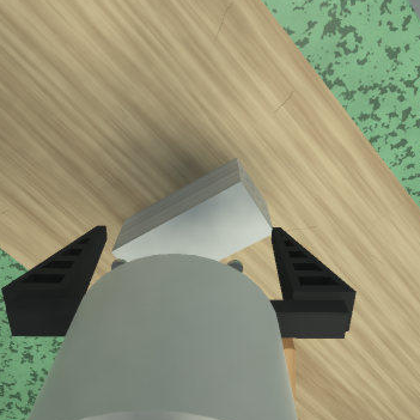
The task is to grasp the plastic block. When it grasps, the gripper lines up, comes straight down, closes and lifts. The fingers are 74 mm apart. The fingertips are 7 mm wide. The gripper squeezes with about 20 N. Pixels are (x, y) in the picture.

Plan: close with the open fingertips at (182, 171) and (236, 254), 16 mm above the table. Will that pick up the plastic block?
Yes
